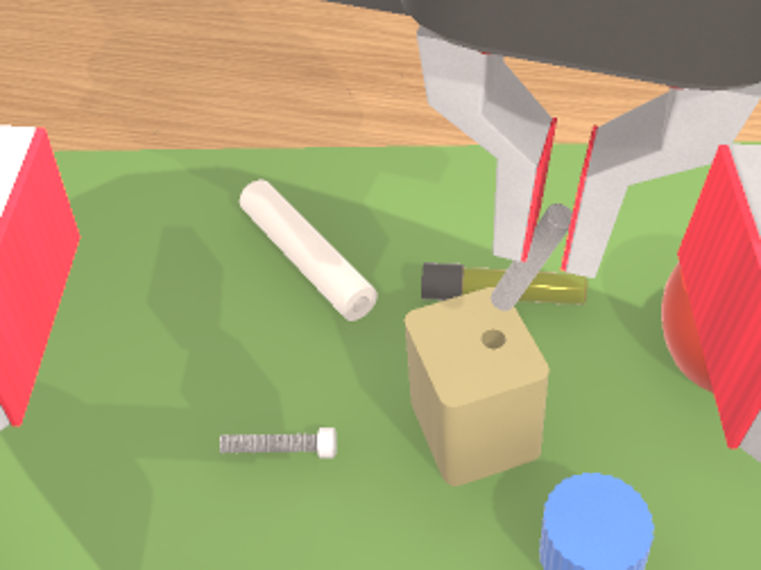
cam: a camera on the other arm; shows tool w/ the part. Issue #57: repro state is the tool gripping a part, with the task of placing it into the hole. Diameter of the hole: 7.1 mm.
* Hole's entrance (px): [493, 339]
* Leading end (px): [502, 300]
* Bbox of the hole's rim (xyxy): [481, 329, 505, 349]
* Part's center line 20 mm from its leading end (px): [526, 265]
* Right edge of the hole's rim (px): [505, 339]
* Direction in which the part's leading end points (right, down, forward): [-0.18, 0.52, 0.84]
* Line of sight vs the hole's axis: 38°
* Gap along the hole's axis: 21.7 mm
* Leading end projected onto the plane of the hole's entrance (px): [500, 348]
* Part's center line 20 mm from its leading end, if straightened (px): [504, 250]
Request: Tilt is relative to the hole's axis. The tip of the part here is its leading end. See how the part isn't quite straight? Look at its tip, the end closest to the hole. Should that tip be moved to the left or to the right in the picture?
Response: Right
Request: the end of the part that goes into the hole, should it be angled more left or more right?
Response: right
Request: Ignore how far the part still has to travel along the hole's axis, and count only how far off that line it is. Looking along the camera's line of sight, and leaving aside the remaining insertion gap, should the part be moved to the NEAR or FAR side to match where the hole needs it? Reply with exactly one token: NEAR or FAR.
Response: FAR
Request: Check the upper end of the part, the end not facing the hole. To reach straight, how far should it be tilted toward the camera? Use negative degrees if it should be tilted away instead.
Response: -12°
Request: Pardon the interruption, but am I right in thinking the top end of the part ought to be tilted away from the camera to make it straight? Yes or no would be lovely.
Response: Yes
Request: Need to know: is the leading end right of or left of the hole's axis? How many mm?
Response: 2.2 mm right
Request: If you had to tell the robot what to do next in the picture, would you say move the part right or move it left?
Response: I'd say move it left.
